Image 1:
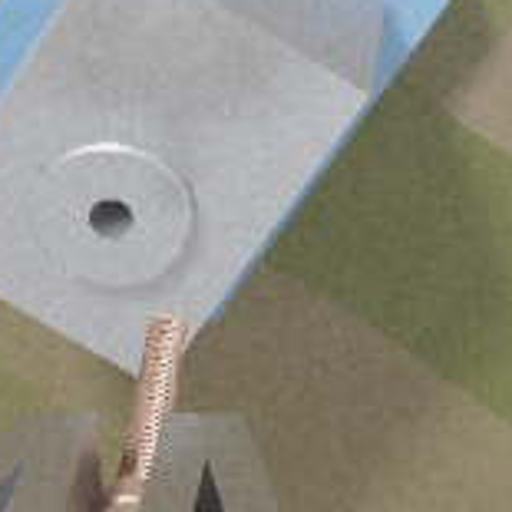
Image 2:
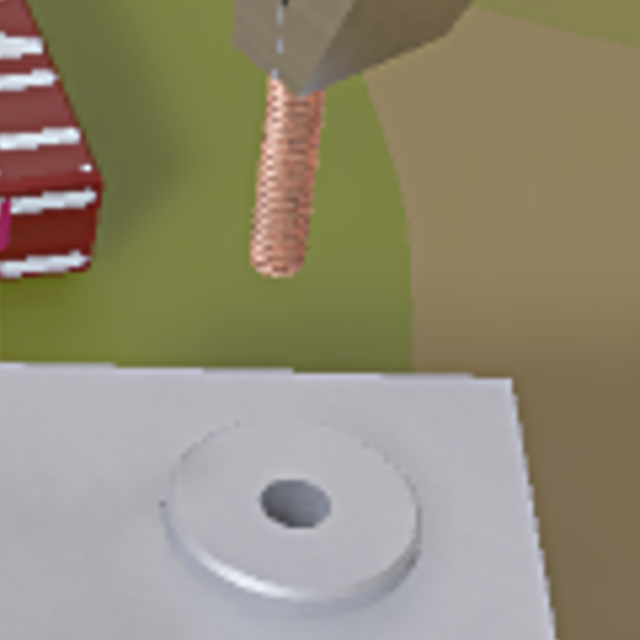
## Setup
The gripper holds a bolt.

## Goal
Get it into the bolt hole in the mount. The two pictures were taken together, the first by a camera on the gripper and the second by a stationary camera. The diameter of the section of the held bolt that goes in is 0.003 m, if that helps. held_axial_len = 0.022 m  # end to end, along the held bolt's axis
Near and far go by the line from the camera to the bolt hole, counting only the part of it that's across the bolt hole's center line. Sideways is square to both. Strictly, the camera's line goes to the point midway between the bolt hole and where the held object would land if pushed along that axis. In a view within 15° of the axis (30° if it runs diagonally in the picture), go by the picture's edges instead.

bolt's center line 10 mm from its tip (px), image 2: (293, 115)
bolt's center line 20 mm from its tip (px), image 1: (133, 507)
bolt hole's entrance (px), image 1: (111, 219)
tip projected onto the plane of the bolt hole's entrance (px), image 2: (248, 412)
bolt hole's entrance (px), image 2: (295, 503)
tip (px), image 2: (276, 260)
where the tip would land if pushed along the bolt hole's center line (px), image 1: (193, 244)
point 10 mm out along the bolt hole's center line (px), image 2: (320, 372)
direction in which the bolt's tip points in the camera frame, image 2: [0.06, 0.76, 0.65]
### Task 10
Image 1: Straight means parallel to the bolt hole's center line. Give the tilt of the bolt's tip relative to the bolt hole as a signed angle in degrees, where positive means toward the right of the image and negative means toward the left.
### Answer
-4°
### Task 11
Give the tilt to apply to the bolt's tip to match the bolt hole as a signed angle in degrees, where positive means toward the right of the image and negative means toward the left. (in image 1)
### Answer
+4°
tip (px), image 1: (167, 327)
